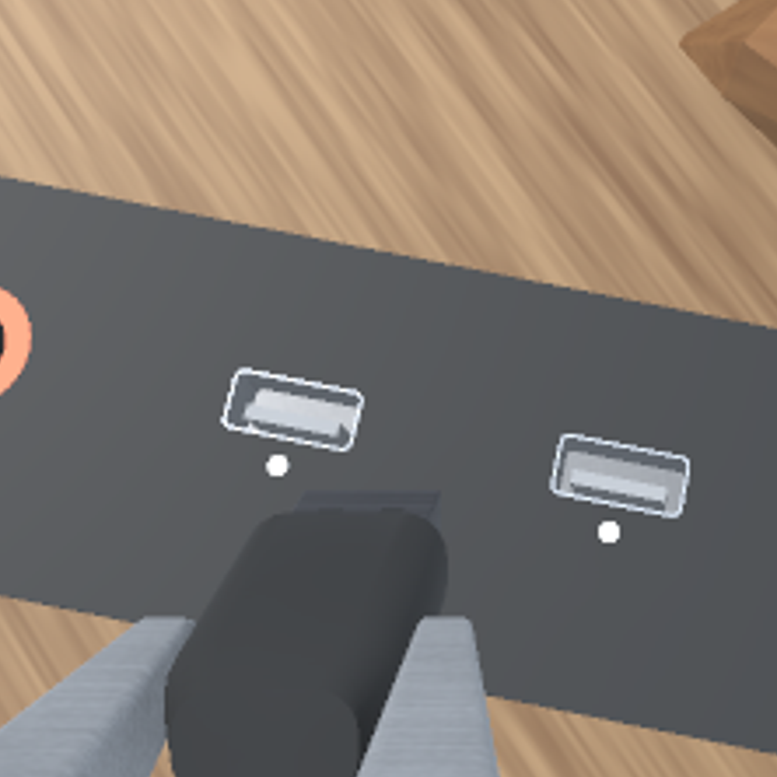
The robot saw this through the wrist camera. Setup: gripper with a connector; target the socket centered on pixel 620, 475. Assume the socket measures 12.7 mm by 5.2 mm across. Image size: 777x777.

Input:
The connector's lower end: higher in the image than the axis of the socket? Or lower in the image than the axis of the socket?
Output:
lower

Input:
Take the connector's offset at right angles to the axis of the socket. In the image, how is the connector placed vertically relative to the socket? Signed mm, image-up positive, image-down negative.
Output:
-6 mm

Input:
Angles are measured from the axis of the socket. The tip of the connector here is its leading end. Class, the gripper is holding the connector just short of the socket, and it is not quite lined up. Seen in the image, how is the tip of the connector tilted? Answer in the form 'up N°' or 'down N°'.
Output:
up 25°

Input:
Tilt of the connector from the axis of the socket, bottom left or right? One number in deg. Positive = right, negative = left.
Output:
2

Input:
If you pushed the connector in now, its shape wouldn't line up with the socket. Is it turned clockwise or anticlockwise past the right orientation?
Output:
It's turned anticlockwise past it.

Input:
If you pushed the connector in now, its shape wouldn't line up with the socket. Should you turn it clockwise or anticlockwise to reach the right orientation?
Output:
Turn it clockwise.

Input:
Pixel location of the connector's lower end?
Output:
[371, 514]

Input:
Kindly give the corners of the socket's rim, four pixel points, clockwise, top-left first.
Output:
[563, 435], [688, 460], [678, 515], [552, 490]

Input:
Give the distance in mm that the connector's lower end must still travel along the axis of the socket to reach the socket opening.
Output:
Can't tell exactly when looking along the axis: about 6 to 30 mm. A look from the side would settle it.

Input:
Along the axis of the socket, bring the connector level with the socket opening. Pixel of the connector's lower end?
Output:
[402, 539]
